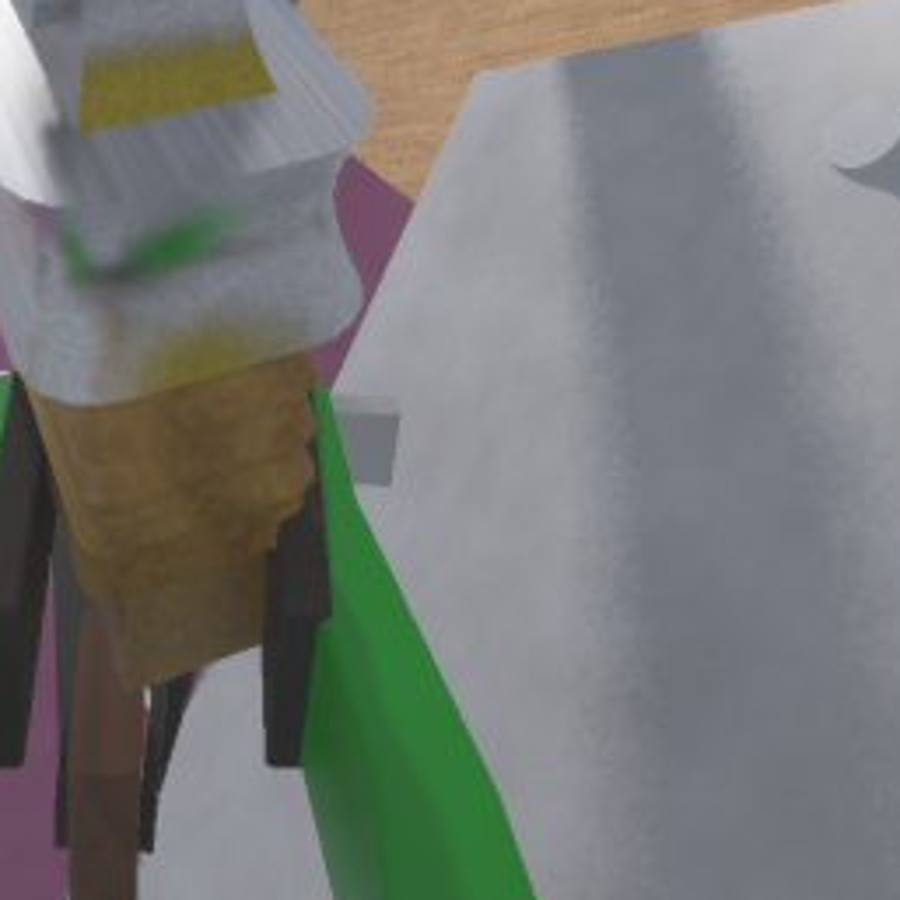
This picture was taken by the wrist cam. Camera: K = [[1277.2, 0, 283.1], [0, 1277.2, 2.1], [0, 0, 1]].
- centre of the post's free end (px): [110, 685]
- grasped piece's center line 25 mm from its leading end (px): [149, 405]
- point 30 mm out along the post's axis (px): [114, 532]
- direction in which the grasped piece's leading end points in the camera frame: [-0.02, 0.88, 0.47]
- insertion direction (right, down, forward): [-0.08, 0.88, 0.46]
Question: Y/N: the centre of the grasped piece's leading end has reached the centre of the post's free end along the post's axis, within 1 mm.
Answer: no
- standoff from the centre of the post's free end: 30.6 mm
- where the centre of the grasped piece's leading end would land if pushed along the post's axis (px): [148, 712]
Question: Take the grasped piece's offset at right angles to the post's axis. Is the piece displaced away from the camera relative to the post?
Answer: No
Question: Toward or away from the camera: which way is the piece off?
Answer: Toward the camera
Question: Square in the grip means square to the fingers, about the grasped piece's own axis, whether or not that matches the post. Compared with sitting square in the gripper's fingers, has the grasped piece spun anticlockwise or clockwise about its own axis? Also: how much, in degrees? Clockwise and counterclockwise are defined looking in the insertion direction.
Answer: anticlockwise, 20°
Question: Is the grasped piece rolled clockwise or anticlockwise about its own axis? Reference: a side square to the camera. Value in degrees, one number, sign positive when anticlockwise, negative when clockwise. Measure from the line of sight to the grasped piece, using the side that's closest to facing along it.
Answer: 16
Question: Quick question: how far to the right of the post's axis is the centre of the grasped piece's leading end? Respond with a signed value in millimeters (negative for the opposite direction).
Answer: 5.2
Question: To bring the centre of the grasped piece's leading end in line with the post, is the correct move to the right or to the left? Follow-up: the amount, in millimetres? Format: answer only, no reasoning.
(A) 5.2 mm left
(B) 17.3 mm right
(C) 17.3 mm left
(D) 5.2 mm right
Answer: A
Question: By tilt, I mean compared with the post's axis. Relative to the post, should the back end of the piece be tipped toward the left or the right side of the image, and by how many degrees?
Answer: Toward the right side, 4 degrees
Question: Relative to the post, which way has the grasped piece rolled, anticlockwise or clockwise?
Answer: anticlockwise
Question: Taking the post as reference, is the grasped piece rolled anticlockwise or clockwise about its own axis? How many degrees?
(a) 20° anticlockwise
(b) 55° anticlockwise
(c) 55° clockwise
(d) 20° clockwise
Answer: a
